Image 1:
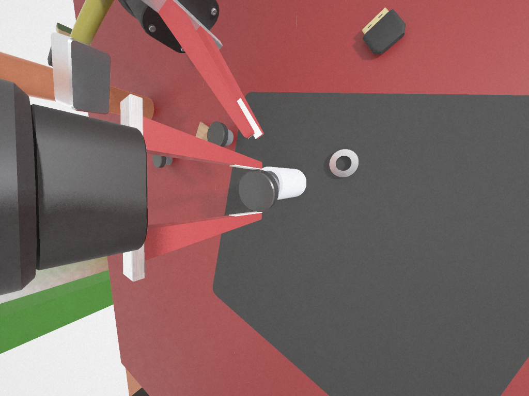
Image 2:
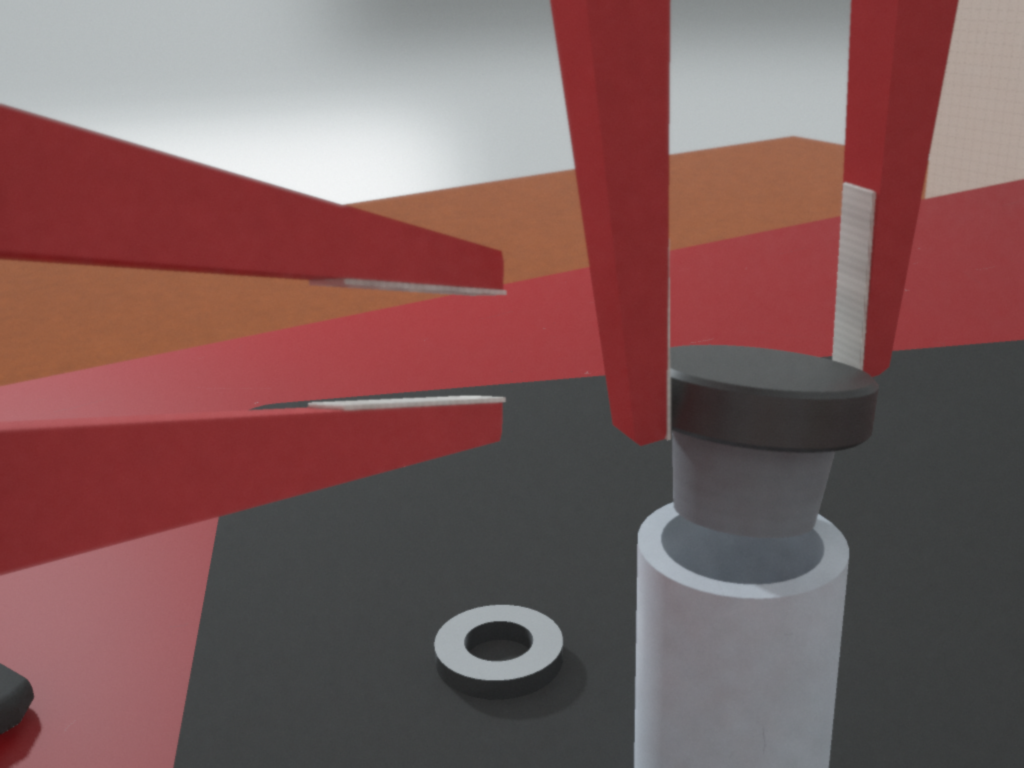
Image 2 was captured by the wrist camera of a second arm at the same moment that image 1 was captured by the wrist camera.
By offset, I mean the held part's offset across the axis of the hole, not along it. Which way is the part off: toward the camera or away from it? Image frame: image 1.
Toward the camera, 3.2 mm.
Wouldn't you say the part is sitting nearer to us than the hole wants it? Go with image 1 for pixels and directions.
Yes
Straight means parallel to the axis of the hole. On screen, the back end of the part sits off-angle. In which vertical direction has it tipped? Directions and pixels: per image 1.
Down
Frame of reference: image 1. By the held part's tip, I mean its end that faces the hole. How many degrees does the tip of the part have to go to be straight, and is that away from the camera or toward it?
6°, toward the camera
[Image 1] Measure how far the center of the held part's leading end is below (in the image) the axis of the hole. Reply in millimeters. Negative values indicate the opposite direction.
+2.6
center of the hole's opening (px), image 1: (267, 184)
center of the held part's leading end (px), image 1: (268, 186)
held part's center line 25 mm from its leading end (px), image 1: (256, 191)
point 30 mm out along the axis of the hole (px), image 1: (249, 184)
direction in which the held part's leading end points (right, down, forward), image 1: [0.48, -0.24, 0.84]
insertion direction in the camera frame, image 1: [0.58, -0.08, 0.81]
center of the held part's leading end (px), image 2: (743, 513)
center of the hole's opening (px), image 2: (741, 541)
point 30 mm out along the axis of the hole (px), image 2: (750, 384)
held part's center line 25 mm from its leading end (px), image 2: (760, 376)
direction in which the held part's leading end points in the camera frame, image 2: [-0.07, 0.97, 0.22]
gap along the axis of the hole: 3.5 mm
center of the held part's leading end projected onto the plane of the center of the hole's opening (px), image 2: (742, 530)
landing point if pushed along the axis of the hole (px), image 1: (270, 186)
